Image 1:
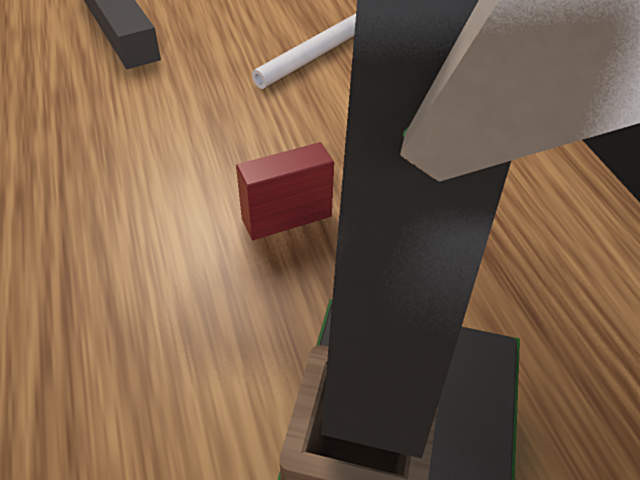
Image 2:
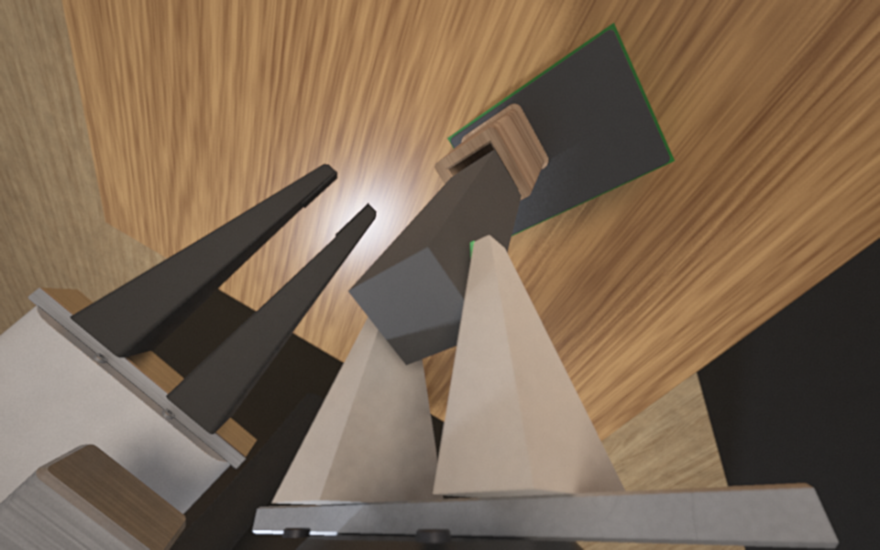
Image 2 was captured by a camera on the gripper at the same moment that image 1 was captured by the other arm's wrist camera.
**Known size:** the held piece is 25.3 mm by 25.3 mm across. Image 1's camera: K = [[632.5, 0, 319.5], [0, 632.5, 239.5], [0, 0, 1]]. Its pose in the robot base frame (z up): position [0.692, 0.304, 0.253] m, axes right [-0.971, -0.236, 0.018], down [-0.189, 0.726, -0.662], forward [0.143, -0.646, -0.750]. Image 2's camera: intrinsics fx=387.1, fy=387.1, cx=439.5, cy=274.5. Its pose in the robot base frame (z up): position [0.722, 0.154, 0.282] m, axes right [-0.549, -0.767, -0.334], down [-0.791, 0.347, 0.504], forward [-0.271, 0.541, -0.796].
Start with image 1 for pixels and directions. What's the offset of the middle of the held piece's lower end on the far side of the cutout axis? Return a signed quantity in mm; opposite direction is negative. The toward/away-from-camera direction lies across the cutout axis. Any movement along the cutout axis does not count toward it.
+2
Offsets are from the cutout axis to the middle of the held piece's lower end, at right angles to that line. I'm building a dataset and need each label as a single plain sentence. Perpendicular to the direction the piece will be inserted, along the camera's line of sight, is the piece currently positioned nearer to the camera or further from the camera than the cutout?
It is positioned further from the camera.
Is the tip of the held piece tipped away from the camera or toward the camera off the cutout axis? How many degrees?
Toward, 6°
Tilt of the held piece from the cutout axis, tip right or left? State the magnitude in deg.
0°
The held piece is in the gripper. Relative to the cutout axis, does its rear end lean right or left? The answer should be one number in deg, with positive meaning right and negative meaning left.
0
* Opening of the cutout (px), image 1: (363, 416)
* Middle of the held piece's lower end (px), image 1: (379, 403)
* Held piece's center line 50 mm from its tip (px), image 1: (404, 268)
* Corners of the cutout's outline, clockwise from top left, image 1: (328, 365), (418, 385), (404, 474), (305, 450)
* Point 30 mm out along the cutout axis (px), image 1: (373, 358)
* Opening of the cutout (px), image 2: (481, 179)
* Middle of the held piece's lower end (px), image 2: (485, 186)
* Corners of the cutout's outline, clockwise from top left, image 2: (447, 169), (489, 143), (516, 188), (474, 211)
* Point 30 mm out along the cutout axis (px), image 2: (464, 200)
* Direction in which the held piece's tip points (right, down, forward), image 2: [0.25, -0.46, 0.85]
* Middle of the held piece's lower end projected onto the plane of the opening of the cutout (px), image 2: (488, 182)
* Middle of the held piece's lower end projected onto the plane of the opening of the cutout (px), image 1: (377, 412)
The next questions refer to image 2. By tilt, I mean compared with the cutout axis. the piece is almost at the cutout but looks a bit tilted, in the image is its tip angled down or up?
its tip is angled down.
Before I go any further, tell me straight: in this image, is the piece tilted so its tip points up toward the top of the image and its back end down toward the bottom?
No
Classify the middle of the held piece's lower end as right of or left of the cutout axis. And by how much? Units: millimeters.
Right, 4 mm
